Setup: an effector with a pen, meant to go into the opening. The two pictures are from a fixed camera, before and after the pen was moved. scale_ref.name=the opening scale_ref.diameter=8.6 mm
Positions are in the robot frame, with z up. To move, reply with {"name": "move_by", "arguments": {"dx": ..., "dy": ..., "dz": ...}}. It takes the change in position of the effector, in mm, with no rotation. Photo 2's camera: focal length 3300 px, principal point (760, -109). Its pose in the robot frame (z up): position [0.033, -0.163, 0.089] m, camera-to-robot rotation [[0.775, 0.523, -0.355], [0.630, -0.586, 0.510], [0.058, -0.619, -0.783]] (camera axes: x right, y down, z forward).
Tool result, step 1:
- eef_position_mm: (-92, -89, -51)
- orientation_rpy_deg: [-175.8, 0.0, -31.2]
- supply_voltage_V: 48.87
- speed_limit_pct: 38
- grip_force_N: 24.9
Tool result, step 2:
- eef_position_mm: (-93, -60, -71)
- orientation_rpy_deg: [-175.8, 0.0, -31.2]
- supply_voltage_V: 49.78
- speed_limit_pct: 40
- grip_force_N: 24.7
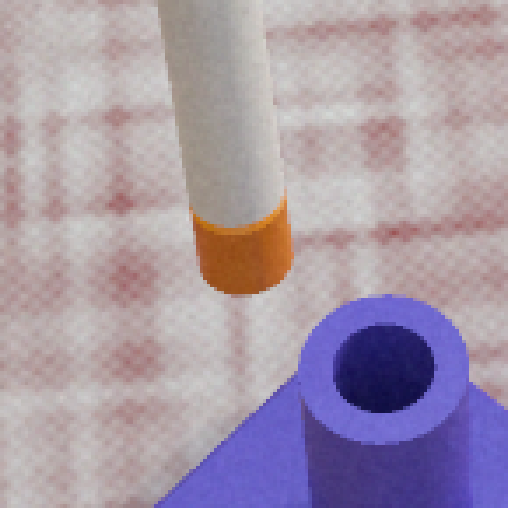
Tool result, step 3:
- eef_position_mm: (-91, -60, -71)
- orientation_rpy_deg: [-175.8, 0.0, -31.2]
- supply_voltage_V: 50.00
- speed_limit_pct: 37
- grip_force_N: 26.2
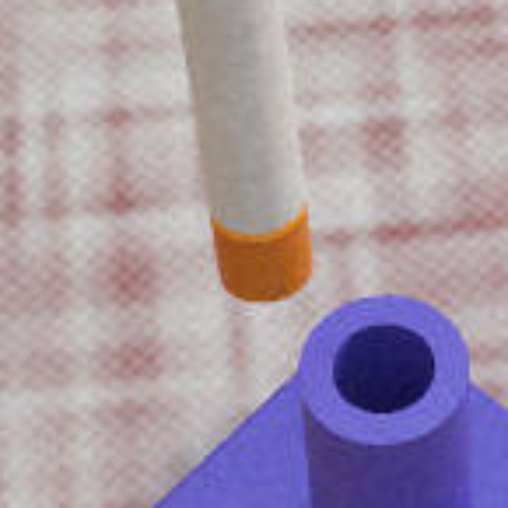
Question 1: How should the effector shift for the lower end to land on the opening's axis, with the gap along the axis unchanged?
{"name": "move_by", "arguments": {"dx": 12, "dy": 1, "dz": 0}}

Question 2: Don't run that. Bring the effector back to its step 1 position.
{"name": "move_by", "arguments": {"dx": -1, "dy": -29, "dz": 20}}
